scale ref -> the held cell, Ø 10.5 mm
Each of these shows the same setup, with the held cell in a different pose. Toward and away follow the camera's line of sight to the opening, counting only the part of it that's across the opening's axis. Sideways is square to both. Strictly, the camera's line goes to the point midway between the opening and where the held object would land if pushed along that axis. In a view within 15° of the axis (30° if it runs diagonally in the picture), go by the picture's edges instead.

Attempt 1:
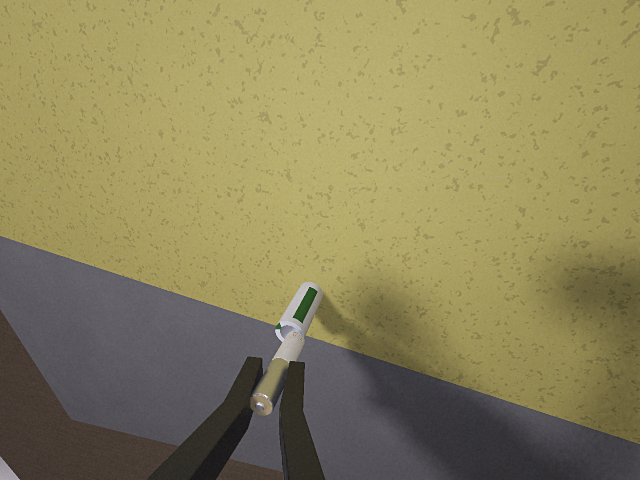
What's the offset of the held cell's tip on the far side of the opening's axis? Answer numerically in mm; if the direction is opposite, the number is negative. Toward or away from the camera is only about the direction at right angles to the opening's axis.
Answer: -5.0
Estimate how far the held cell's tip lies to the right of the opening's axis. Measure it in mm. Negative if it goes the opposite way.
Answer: 4.5
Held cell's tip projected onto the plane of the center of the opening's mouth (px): (299,331)
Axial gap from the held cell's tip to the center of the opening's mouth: 6.5 mm

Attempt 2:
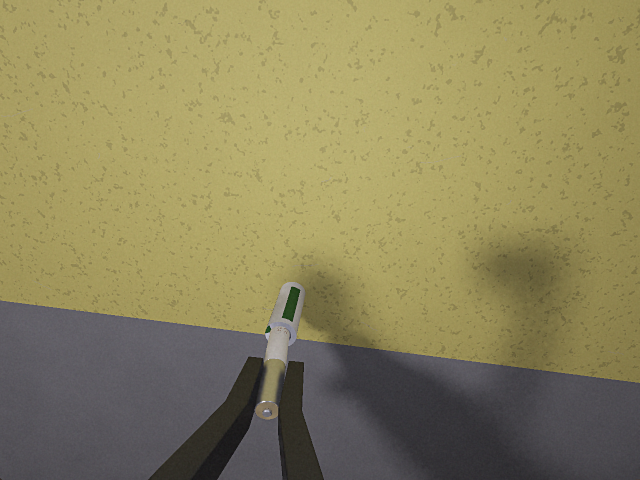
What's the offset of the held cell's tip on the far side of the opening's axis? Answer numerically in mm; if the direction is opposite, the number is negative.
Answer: -3.8
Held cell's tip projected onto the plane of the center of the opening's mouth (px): (280,329)
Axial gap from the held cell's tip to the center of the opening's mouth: 3.4 mm

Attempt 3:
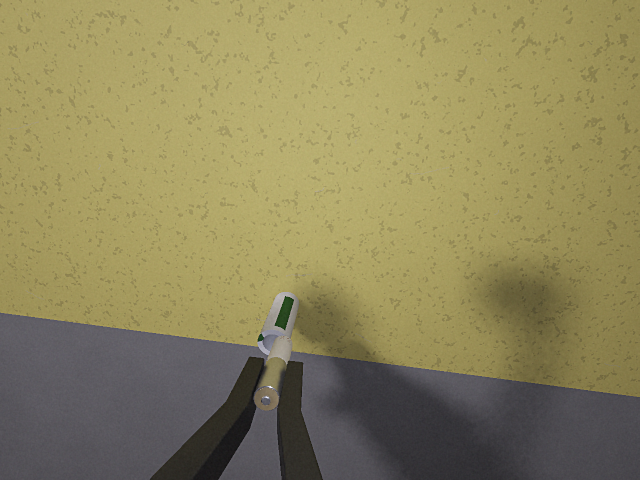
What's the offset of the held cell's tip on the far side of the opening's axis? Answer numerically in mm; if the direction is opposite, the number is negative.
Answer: -2.1
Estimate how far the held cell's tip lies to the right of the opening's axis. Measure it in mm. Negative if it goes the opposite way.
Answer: 5.4
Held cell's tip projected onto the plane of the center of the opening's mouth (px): (283,343)
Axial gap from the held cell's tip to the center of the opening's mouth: 1.1 mm

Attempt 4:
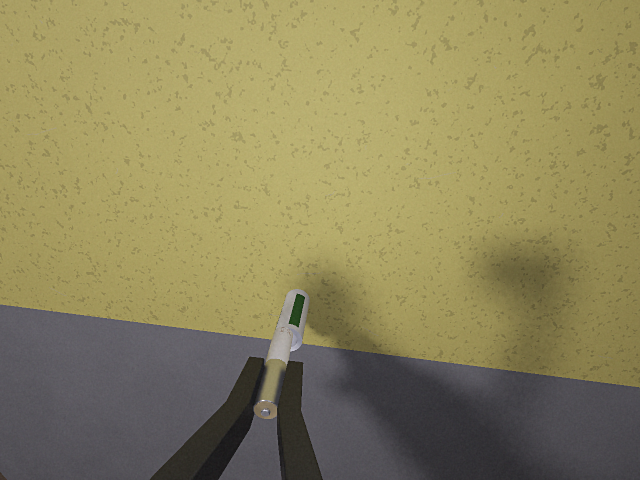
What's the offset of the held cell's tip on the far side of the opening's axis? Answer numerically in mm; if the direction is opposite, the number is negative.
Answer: -12.2
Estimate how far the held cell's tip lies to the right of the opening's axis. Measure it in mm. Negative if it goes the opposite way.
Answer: -3.0
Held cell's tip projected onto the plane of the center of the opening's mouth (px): (286,322)
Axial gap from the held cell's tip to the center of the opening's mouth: 10.4 mm

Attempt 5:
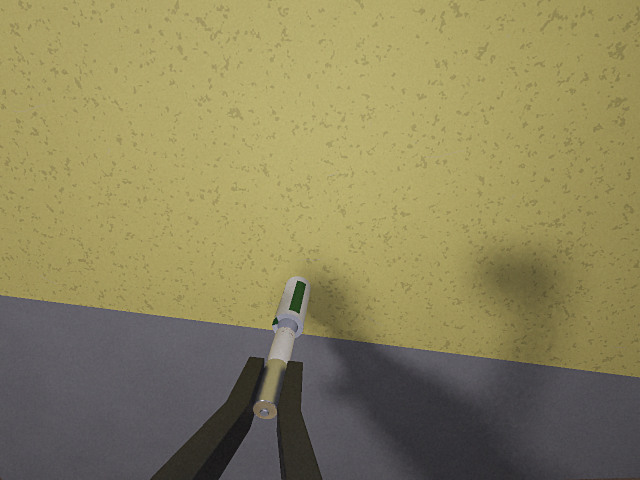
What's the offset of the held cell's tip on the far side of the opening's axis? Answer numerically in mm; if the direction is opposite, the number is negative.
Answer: 0.0
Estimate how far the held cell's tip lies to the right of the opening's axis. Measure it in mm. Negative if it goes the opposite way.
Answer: 0.0
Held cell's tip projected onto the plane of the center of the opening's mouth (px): (287,326)
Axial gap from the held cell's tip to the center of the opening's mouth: 6.4 mm

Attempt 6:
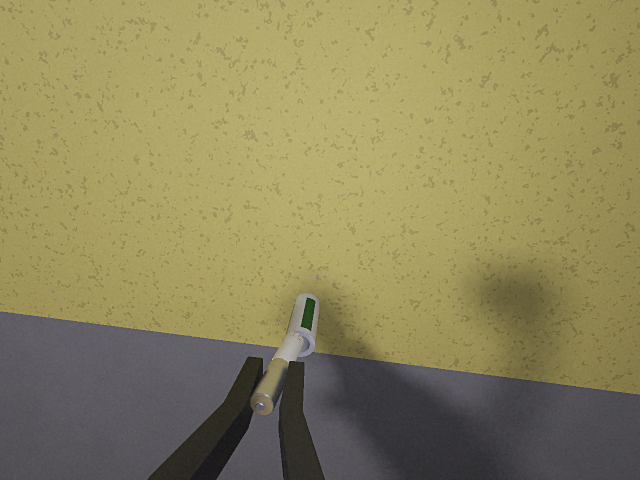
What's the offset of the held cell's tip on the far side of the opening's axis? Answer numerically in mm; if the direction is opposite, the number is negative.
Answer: -5.0
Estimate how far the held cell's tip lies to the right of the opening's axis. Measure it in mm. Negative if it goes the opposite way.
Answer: -3.0
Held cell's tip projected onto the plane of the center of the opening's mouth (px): (295,335)
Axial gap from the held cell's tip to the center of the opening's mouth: 4.0 mm

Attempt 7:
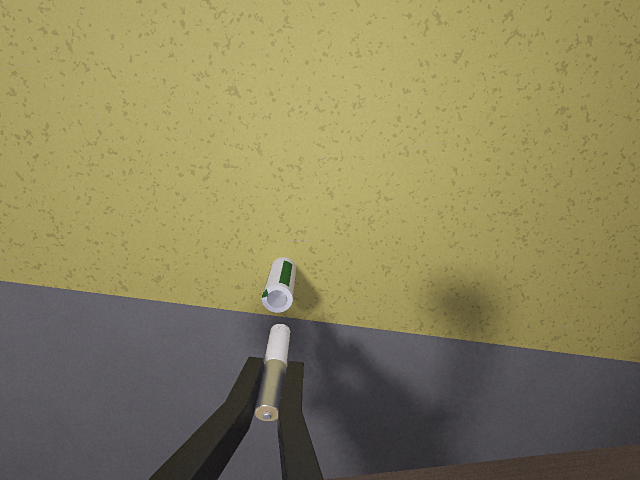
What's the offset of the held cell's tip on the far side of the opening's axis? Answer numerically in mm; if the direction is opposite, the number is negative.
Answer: 9.8
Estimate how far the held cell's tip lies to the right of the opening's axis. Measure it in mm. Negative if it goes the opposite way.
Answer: 5.0
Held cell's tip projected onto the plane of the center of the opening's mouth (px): (283,315)
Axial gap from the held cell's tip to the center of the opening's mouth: 14.4 mm

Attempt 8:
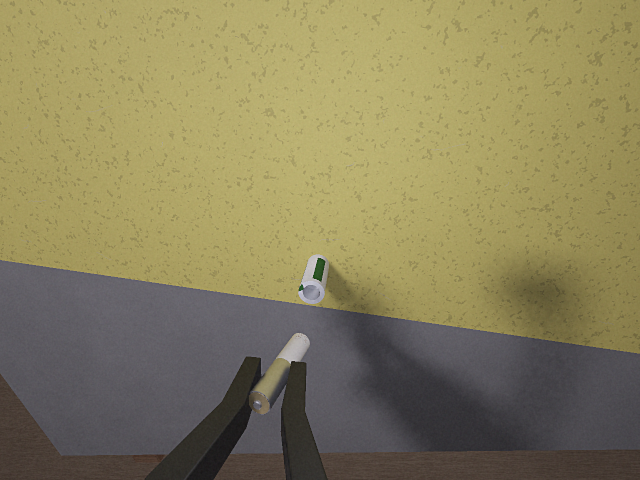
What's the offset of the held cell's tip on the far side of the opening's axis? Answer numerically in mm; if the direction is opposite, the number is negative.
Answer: 5.6
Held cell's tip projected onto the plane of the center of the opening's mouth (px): (310,299)
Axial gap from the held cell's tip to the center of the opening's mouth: 39.9 mm
